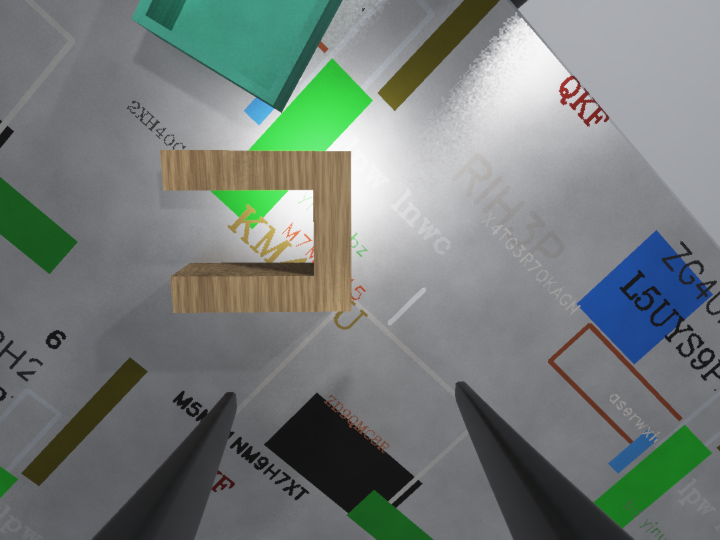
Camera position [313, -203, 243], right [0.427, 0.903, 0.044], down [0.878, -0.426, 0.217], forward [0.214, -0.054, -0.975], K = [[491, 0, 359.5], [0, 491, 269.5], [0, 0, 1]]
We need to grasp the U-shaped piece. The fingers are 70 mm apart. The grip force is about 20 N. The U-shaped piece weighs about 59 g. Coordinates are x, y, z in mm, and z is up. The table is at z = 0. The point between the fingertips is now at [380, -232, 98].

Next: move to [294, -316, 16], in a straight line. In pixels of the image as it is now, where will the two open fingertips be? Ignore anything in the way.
[17, 233] and [173, 228]

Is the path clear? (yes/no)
yes
